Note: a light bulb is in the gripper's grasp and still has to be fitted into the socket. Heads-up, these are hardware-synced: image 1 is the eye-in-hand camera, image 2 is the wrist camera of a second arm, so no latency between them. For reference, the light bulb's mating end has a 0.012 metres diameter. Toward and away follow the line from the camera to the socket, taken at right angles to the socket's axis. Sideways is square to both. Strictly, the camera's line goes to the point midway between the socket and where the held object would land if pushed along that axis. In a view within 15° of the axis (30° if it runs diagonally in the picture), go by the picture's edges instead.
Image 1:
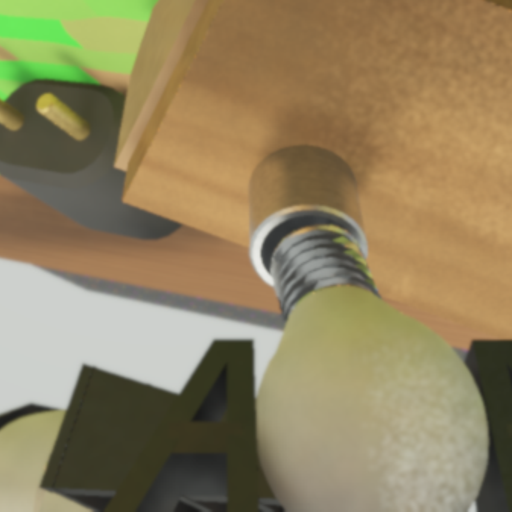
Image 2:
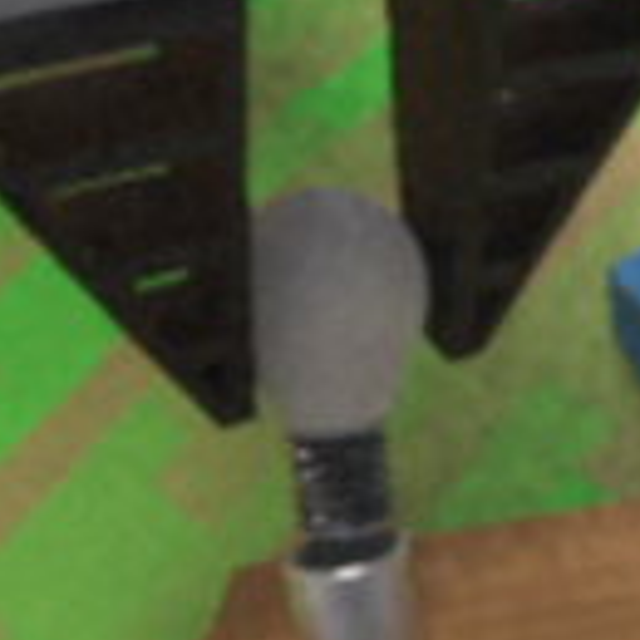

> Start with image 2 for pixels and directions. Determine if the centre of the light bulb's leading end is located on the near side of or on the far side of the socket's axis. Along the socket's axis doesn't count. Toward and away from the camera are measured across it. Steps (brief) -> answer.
Image 2: leading end at x=345, y=526, socket at x=345, y=548
Image 1: leading end at x=316, y=260, socket at x=308, y=253
Let g be the gap along the axis, d the offset away from image 2's camera, and s the offset to the right in image 2
s ≈ 0.5 mm
In image 2 it looks 2.3 mm out along the axis: 0.94 g + 0.34 d = 2.3
In image 1 it looks 0.9 mm out along the axis: 0.67 g - 0.69 d + 0.27 s = 0.9
Solving: g = 2.1 mm, d = 0.9 mm
Answer: Far side
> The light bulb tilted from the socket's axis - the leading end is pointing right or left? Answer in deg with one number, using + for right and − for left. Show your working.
Leading end at x=345, y=526
30 mm back along its center line: x=319, y=256
If it were straight, that would be at x=291, y=263
The difference has a component of 29.1 px right
At about 9.23 px/mm, that's 29.1 / 9.23 = 3.2 mm
Its back end leans asin(3.2 / 30) = 6° that way, so its leading end points left
Answer: -6
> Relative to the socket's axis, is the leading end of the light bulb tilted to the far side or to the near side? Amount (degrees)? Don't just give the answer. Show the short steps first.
If it were straight, the light bulb would be seen about 71° from end-on
It's seen about 77° from end-on
Its back end leans 77 - 71 = 6° to the far side, so its leading end points to the near side
Answer: Near side, 6°
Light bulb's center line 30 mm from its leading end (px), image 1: x=378, y=458
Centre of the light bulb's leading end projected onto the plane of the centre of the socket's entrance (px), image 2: x=349, y=544
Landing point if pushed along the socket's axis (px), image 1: x=314, y=249
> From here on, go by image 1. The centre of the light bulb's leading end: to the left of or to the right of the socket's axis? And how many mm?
Right, 0.9 mm
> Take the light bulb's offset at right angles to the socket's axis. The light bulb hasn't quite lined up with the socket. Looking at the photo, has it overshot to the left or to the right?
It has overshot to the right.
